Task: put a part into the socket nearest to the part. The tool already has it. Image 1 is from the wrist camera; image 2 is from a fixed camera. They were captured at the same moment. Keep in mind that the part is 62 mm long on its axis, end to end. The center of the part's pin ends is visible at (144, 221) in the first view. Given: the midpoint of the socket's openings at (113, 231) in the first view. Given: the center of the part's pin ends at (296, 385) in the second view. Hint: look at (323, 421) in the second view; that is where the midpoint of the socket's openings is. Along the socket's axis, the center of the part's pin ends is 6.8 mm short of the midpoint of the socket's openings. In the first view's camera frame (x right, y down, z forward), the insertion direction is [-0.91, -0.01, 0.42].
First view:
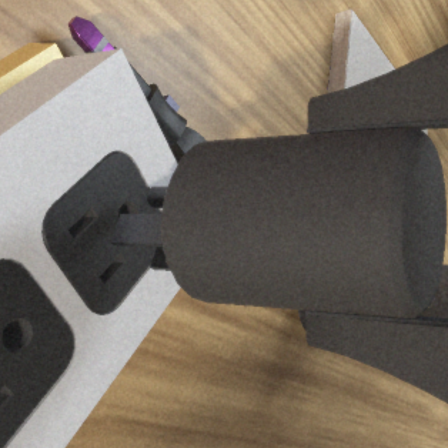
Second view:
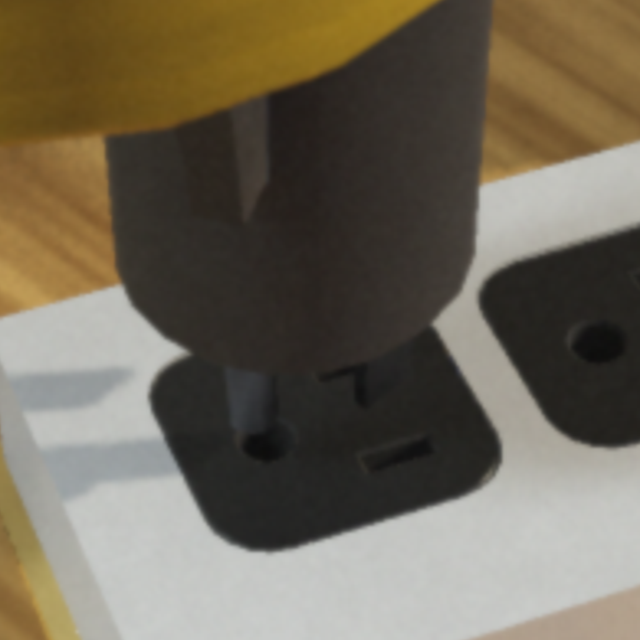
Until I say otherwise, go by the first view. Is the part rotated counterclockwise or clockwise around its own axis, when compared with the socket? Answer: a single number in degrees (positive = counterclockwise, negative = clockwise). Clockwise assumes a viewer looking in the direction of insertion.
25

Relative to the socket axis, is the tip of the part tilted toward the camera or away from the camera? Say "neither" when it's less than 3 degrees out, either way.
neither

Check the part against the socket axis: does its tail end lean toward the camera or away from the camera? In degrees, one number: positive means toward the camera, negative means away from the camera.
0

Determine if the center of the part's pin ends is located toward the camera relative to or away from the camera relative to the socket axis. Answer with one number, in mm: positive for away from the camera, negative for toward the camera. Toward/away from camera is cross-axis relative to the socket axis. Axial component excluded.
2.0

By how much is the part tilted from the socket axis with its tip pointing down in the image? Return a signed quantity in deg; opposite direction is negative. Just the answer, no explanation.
0
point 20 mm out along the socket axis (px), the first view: (188, 232)
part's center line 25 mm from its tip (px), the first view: (243, 221)
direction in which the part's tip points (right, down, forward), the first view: [-0.91, -0.01, 0.42]
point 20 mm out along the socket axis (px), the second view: (324, 272)
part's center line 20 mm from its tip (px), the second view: (295, 229)
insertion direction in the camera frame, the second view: [0.01, 0.60, 0.80]
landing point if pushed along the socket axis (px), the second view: (297, 433)
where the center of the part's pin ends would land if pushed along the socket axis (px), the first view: (120, 221)
